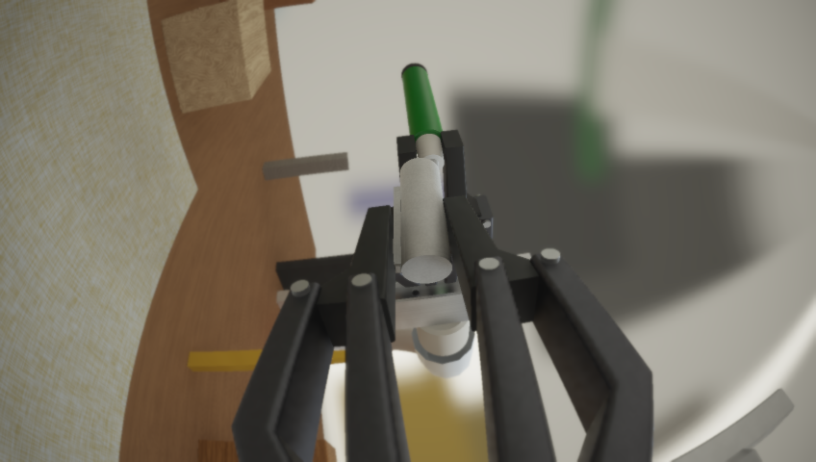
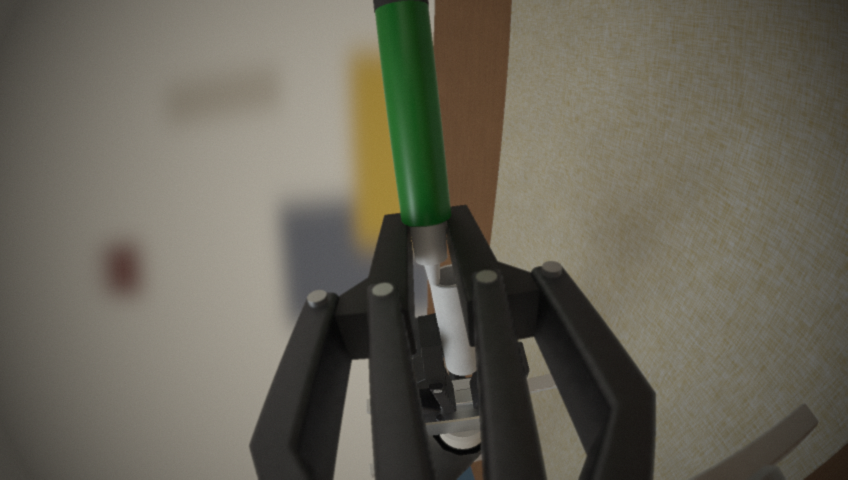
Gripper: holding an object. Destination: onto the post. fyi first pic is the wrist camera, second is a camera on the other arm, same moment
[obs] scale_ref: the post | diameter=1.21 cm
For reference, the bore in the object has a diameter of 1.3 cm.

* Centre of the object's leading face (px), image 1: [419, 172]
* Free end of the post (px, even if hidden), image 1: [434, 179]
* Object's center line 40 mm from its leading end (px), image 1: [425, 252]
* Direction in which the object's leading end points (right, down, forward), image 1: [-0.05, -0.75, 0.67]
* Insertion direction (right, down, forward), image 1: [-0.10, -0.79, 0.60]
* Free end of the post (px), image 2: [434, 282]
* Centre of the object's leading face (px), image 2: [450, 275]
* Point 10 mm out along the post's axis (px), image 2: [437, 306]
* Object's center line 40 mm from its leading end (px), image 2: [462, 351]
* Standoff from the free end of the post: 1 mm
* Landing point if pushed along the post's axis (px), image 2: [450, 273]
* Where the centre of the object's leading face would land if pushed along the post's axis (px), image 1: [419, 171]
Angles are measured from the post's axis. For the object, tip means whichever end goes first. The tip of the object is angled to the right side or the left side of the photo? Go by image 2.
It is angled to the left side.
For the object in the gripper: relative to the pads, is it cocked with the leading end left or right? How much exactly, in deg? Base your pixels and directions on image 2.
Left, 2.7°
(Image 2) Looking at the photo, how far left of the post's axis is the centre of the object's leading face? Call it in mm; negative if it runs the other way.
-6
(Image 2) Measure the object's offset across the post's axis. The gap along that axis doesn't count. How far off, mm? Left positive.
-6 mm
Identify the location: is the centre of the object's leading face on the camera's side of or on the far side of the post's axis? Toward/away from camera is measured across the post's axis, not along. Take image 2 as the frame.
Far side
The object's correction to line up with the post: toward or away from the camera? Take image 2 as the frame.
Toward
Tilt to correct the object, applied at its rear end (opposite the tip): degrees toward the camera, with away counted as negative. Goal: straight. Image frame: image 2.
4.6°
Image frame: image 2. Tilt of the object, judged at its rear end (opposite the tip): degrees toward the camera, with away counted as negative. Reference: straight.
-4.6°
